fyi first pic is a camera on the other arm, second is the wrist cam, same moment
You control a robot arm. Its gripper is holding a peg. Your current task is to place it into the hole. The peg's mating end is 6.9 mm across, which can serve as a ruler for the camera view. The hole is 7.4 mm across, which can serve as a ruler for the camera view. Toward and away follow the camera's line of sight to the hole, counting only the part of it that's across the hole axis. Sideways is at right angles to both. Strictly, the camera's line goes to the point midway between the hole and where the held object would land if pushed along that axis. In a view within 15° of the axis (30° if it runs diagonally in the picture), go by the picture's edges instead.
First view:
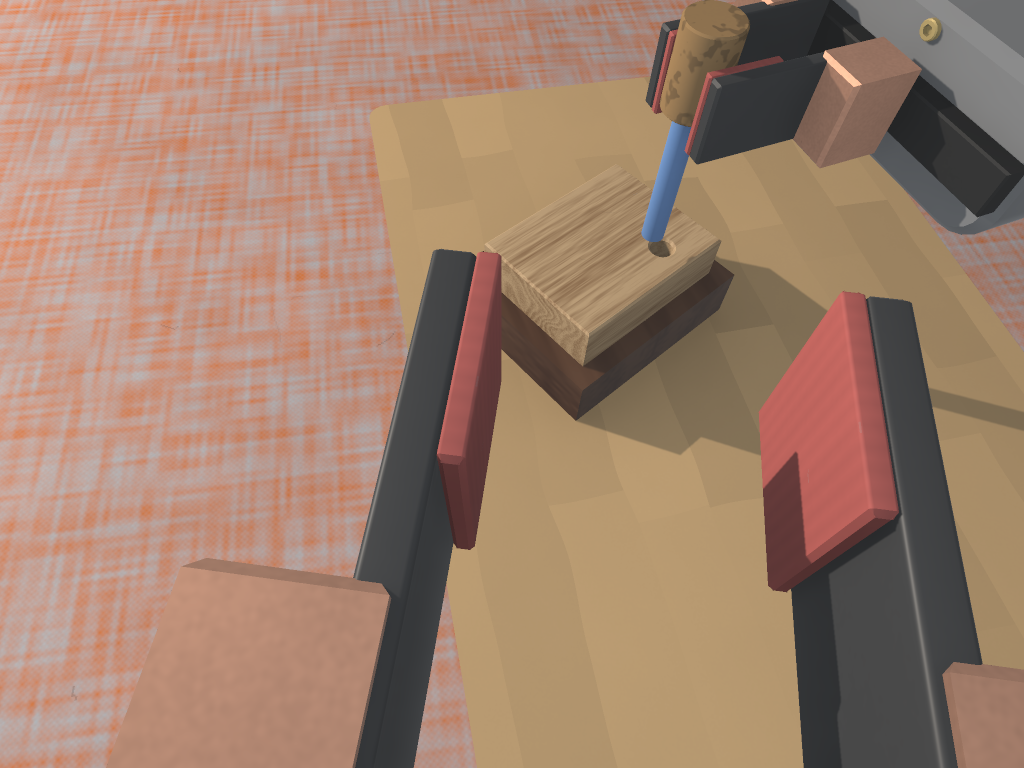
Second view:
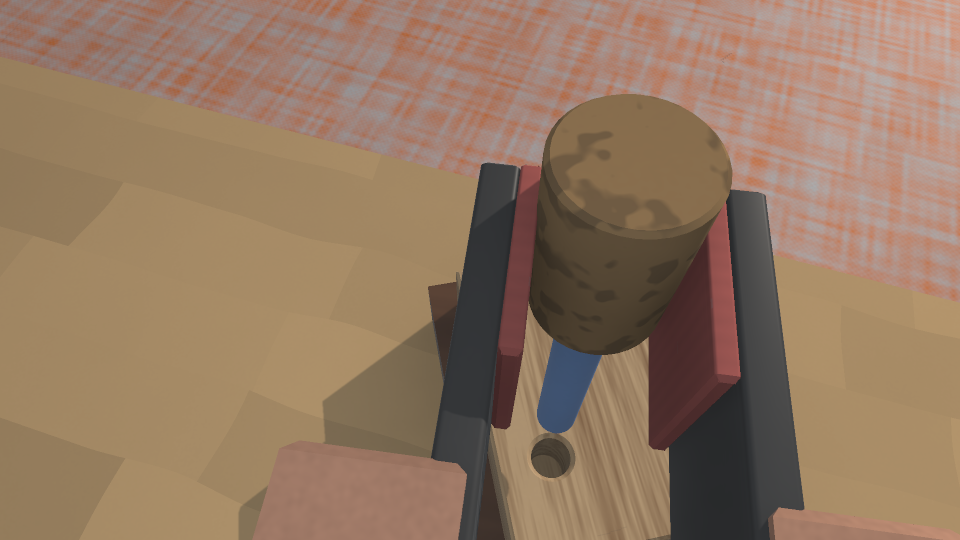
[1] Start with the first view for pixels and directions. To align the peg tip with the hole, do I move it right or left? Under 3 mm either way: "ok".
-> Right

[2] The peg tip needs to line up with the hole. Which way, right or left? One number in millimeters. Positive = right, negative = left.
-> 4

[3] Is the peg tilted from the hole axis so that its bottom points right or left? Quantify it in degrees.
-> Left, 1°

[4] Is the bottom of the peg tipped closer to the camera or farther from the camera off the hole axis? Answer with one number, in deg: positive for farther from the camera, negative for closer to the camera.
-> 1

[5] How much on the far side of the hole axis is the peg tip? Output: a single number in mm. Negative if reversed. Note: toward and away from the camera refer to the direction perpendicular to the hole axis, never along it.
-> -4

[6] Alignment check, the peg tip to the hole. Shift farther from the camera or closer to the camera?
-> Farther
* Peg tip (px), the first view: (652, 233)
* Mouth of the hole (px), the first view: (661, 246)
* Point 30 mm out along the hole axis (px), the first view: (684, 173)
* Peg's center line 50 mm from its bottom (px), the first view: (694, 92)
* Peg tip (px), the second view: (556, 414)
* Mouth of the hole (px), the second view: (551, 456)
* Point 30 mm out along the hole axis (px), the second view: (573, 405)
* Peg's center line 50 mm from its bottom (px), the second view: (600, 273)
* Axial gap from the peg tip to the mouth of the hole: 8 mm
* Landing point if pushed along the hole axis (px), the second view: (551, 427)
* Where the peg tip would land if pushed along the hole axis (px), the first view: (647, 252)
